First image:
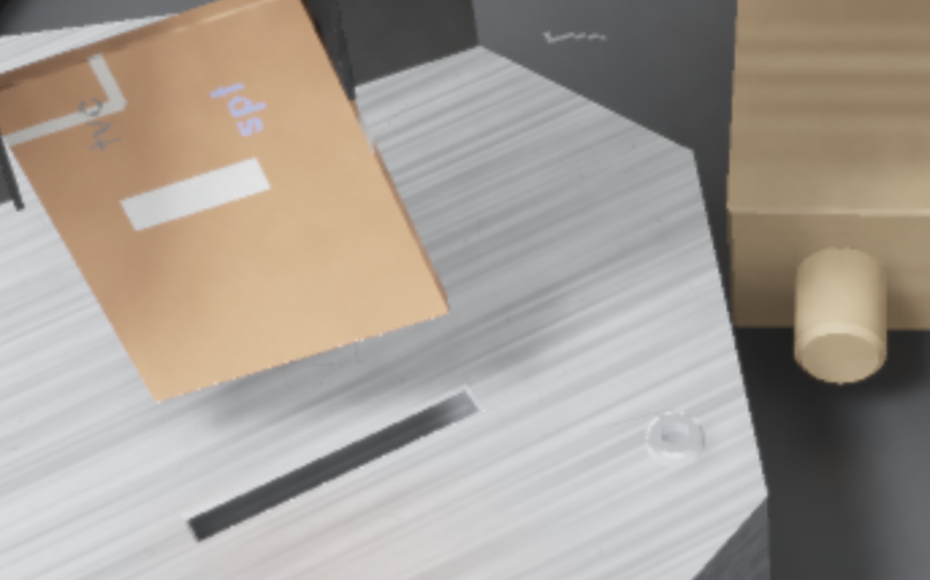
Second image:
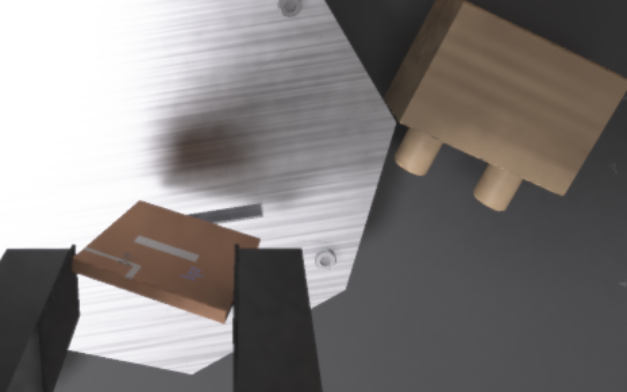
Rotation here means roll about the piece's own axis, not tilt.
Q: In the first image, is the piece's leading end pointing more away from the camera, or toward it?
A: Away
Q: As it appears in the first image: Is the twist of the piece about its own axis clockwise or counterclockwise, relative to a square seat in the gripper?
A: Clockwise
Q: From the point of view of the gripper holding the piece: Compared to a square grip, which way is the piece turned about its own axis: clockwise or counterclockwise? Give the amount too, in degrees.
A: Clockwise, 14.8°
